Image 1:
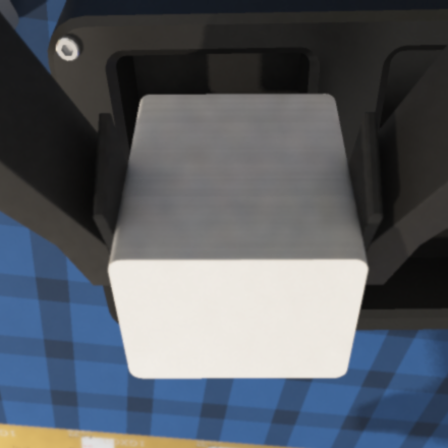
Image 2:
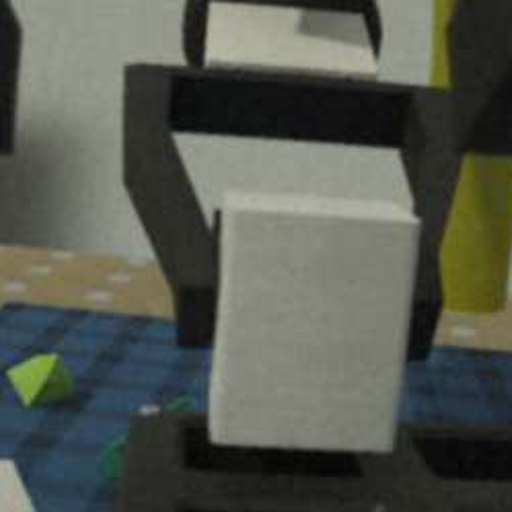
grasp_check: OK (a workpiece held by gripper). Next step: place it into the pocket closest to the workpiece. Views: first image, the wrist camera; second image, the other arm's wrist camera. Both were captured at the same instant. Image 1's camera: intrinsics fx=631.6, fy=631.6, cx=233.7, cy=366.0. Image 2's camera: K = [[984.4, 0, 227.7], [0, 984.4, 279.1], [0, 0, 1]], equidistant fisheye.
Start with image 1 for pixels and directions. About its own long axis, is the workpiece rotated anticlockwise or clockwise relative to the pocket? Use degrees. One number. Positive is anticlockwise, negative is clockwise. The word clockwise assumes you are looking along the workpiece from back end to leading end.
-0.7
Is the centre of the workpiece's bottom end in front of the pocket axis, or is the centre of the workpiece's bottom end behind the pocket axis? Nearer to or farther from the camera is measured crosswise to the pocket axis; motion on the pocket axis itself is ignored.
Behind
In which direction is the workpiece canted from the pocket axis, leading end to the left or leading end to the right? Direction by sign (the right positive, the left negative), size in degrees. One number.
0.0
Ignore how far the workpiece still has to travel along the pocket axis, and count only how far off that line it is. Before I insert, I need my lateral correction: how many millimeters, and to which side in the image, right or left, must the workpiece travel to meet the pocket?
5 mm, left
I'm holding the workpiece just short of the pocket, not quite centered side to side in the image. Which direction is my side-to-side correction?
Leftward.
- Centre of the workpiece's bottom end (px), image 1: (237, 157)
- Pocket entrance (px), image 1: (214, 125)
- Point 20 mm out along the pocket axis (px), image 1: (212, 175)
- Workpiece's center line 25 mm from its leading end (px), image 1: (237, 227)
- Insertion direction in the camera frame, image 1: [0.00, -0.77, 0.63]
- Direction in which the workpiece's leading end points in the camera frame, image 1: [0.00, -0.77, 0.63]
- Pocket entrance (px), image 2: (271, 446)
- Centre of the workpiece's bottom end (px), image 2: (297, 424)
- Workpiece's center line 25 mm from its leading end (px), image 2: (307, 322)
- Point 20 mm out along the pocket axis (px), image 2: (278, 367)
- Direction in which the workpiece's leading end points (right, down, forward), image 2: [-0.07, 0.97, 0.21]
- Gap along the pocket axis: 7 mm
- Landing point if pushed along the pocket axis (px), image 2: (294, 453)
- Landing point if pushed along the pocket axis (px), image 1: (237, 139)
